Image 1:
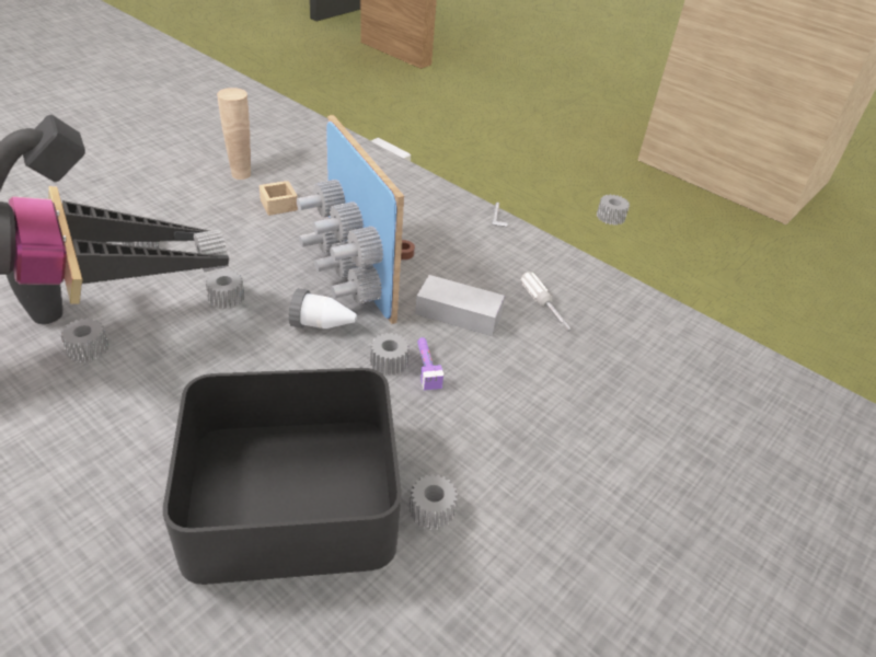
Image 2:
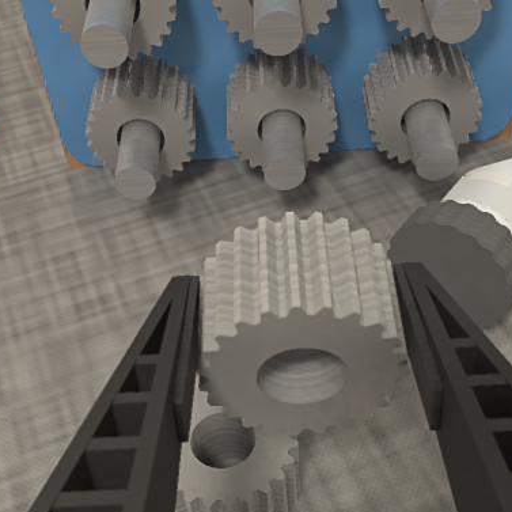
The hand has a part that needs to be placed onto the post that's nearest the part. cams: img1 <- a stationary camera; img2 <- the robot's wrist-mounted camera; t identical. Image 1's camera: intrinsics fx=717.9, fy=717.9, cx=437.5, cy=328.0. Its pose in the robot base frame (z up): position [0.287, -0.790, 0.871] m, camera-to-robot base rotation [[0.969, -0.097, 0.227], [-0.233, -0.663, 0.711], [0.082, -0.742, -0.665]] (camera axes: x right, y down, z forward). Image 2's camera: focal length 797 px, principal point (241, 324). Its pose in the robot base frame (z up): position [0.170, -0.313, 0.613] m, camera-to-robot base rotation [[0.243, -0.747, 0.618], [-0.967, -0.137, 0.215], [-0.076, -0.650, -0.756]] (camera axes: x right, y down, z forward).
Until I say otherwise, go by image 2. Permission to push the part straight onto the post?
Yes. It's lined up and straight, so guide it straight on.
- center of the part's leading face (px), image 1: (223, 248)
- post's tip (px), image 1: (315, 228)
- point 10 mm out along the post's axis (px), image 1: (303, 230)
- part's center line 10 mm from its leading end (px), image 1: (210, 250)
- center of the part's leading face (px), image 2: (295, 283)
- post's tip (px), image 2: (278, 34)
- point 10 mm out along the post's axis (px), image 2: (280, 57)
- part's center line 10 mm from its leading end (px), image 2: (299, 330)
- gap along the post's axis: 78 mm
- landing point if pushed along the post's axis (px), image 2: (278, 34)
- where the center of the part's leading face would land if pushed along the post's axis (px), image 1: (314, 228)

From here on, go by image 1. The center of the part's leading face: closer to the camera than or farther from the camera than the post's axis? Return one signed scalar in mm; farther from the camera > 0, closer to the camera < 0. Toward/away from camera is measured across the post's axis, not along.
0
